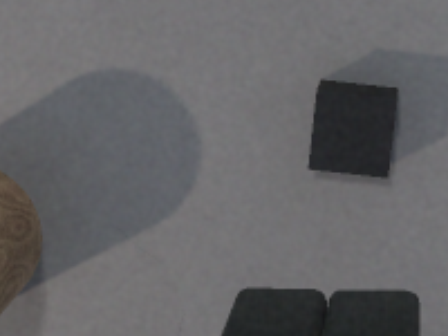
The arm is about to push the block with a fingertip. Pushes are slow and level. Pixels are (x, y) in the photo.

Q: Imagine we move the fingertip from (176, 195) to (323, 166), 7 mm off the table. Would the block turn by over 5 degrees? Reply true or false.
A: true

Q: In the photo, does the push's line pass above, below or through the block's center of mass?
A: Below it

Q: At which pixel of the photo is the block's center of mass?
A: (353, 128)

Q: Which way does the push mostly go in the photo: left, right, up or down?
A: right
